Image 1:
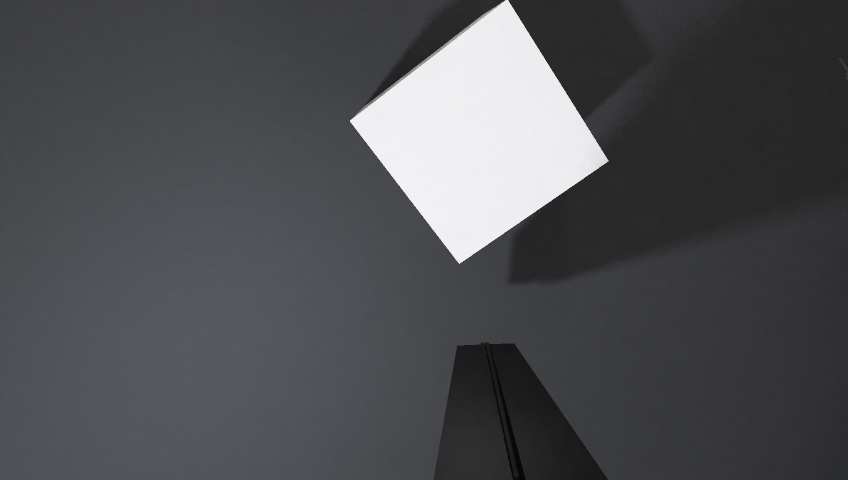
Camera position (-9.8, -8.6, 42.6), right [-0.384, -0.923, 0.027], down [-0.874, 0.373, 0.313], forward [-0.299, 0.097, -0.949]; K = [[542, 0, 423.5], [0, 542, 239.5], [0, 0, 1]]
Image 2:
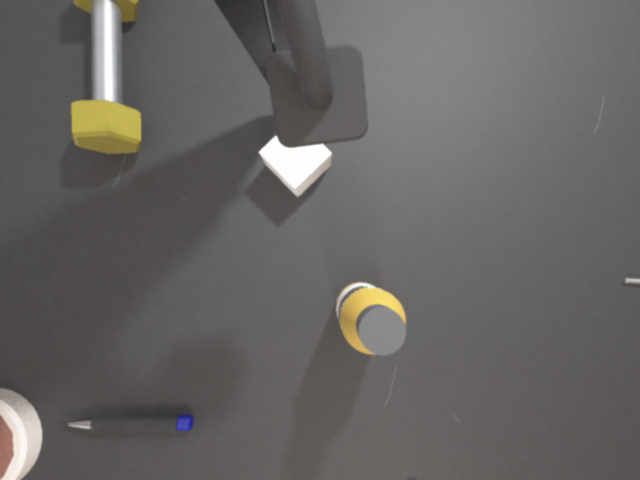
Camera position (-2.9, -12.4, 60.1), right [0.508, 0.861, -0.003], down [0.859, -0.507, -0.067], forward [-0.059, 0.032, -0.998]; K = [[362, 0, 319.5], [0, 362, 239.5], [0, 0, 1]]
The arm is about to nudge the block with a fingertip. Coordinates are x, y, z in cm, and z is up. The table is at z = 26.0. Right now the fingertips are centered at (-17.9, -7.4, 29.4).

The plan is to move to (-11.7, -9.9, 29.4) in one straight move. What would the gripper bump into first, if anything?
The block
